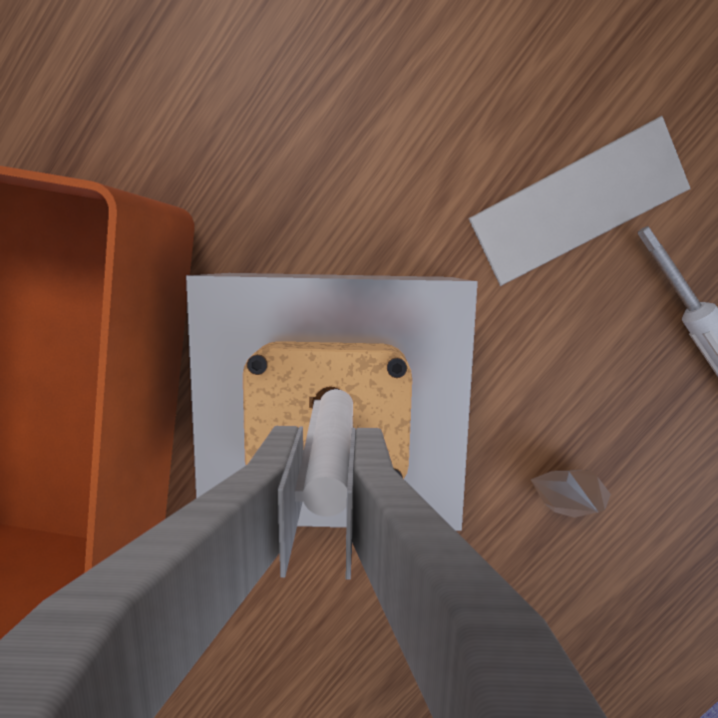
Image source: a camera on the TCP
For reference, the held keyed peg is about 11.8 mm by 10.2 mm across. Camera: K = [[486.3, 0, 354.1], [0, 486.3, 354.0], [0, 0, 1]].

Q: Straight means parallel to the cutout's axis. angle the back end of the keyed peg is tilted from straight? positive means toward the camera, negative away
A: -8°

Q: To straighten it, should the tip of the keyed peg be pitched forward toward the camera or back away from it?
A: The tip should be pitched back away from the camera.

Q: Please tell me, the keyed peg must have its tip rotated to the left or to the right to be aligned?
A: To the right.

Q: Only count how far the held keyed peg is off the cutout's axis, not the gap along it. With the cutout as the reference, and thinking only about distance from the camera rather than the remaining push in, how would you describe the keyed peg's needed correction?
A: Further from the camera

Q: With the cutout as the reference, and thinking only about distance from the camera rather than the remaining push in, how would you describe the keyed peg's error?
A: Closer to the camera than the target

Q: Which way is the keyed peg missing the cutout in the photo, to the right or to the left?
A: It's missing it to the right.

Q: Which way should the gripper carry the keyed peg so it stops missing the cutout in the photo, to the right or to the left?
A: It should carry it to the left.
